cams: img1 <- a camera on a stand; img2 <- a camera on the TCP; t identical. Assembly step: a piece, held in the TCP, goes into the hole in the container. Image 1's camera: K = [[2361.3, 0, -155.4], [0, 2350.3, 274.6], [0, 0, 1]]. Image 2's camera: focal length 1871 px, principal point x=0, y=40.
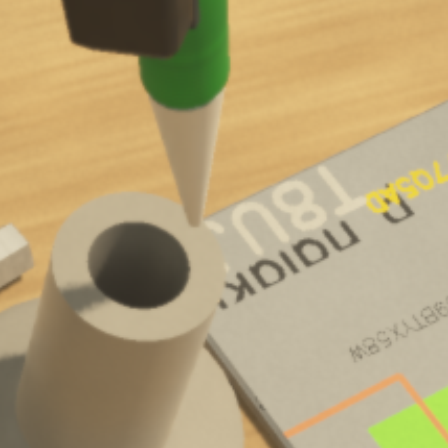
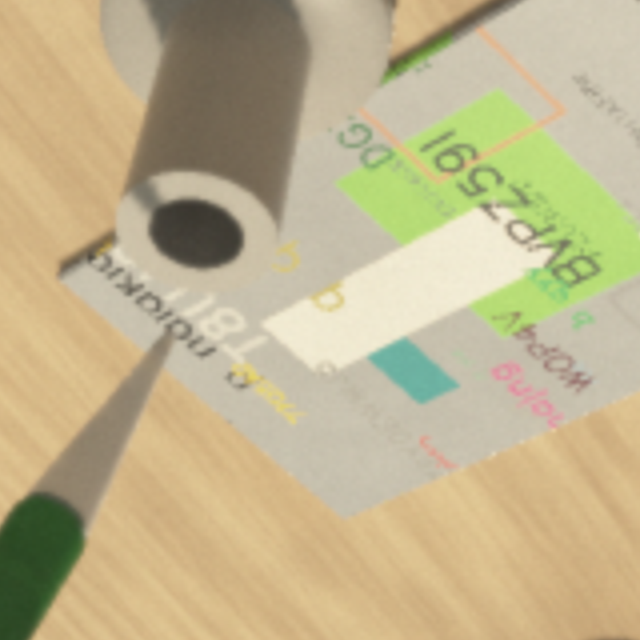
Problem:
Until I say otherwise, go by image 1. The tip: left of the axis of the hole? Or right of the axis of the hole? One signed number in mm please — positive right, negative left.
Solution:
+3.6
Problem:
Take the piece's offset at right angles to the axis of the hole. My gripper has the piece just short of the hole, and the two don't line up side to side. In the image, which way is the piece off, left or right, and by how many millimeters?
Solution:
Right, 3.6 mm
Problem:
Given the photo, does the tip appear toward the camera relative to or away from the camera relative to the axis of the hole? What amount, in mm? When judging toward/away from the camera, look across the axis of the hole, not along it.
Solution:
toward, 0.5 mm
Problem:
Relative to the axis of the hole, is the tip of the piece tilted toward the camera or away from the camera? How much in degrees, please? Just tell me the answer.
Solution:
away, 12°
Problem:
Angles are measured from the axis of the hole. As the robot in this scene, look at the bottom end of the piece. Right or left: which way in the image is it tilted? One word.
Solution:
right
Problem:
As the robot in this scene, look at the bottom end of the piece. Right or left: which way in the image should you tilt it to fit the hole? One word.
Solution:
left
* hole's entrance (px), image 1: x=138, y=264
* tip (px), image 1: x=195, y=220
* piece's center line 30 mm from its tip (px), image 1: x=184, y=65
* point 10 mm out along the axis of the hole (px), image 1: x=156, y=207
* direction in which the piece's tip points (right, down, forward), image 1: [0.16, 0.38, 0.91]
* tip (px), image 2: x=170, y=334
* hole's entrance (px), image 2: x=196, y=234
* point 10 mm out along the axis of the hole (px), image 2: x=179, y=306
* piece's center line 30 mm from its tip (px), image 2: x=44, y=534
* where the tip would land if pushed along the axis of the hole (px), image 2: x=188, y=259
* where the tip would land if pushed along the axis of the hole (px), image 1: x=174, y=280
